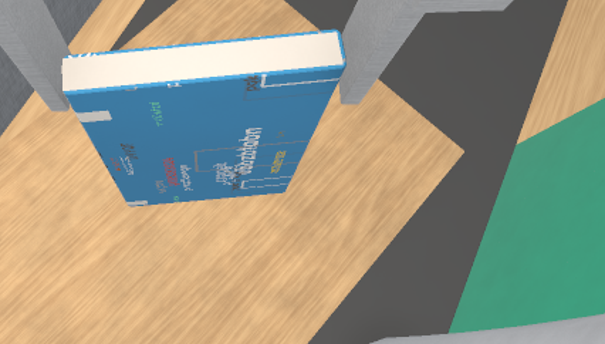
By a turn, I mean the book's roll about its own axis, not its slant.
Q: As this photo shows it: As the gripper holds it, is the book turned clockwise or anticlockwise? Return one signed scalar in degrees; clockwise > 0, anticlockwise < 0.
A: -4
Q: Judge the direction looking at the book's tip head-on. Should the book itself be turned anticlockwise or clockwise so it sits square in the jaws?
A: Anticlockwise
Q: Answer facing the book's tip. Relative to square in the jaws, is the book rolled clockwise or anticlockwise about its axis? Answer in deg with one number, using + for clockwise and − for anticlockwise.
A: 4
